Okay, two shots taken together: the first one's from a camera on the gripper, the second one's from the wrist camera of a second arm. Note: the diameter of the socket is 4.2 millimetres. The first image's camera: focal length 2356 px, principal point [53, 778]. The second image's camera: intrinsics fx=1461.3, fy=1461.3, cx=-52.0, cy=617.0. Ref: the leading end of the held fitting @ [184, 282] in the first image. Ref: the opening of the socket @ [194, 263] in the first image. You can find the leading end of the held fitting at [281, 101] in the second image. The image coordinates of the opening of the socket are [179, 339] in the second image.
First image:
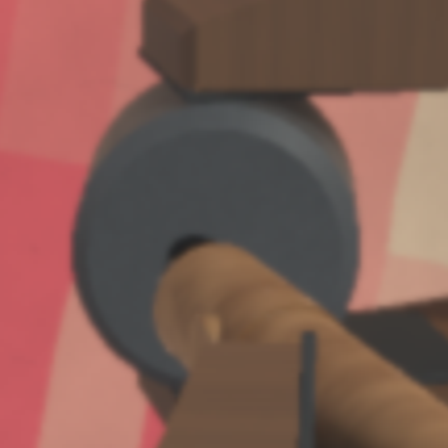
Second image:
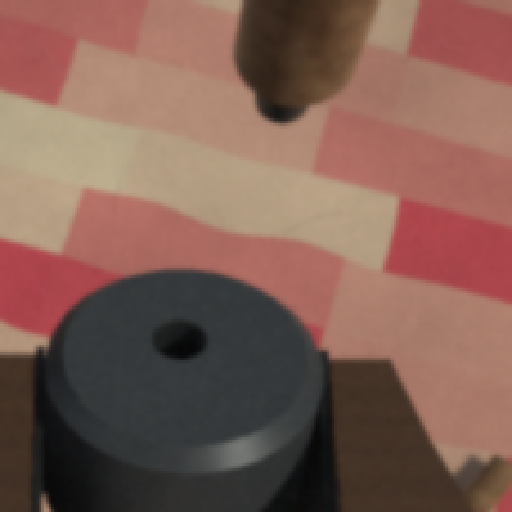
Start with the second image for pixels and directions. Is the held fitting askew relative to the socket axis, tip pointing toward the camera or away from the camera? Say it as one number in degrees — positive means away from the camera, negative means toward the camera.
21
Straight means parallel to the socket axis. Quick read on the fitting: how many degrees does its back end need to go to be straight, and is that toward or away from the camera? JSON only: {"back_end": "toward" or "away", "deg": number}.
{"back_end": "away", "deg": 21}
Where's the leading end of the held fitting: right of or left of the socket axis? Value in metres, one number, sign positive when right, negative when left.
0.0049
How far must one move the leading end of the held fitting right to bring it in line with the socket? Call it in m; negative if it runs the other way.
-0.0049
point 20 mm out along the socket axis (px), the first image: [185, 342]
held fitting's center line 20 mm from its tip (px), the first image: [291, 371]
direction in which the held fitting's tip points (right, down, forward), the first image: [-0.27, -0.44, 0.85]
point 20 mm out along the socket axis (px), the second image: [204, 135]
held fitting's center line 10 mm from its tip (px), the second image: [307, 8]
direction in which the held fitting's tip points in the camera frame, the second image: [0.06, 0.22, 0.97]
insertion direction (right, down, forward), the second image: [0.04, 0.56, 0.83]
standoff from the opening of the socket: 0.0228 m
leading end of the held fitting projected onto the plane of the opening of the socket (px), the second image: [240, 339]
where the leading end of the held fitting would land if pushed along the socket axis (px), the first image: [194, 198]
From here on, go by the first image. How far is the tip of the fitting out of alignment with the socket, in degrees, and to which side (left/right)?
21 degrees, left
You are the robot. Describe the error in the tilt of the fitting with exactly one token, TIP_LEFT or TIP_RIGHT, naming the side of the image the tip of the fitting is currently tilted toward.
TIP_LEFT
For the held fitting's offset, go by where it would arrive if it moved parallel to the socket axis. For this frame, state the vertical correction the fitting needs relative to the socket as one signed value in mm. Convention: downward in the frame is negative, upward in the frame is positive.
-4.9 mm
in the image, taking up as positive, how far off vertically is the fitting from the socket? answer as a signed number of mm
+4.9 mm
